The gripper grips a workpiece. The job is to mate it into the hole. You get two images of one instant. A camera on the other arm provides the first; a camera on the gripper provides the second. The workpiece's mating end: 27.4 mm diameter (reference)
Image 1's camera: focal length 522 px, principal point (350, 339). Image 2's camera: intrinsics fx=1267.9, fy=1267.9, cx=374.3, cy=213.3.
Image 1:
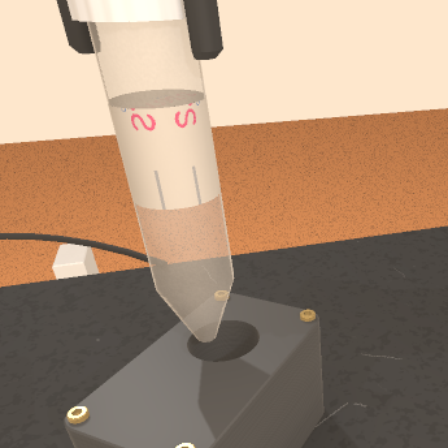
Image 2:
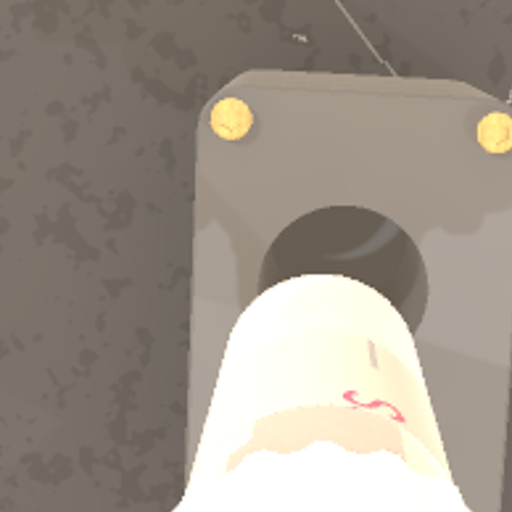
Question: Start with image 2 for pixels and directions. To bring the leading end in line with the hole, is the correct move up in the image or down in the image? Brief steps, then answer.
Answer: Leading end at (320, 325), hole at (343, 289)
Gap along the axis ≈ 3.8 mm
Pushed straight in, it lands at (320, 319)
Its miss has a component of 30.0 px down in the image
Scale that way ≈ 5.92 px/mm
Offset = 30.0 / 5.92 = 5.1 mm
=> up
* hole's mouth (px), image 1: (223, 339)
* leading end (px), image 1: (206, 337)
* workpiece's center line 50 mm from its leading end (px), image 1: (181, 212)
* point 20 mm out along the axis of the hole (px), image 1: (215, 296)
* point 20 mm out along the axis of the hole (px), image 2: (345, 318)
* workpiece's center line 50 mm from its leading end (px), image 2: (321, 425)
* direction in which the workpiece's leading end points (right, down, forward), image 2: [-0.04, -0.16, 0.99]
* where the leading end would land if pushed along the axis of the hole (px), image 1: (208, 345)
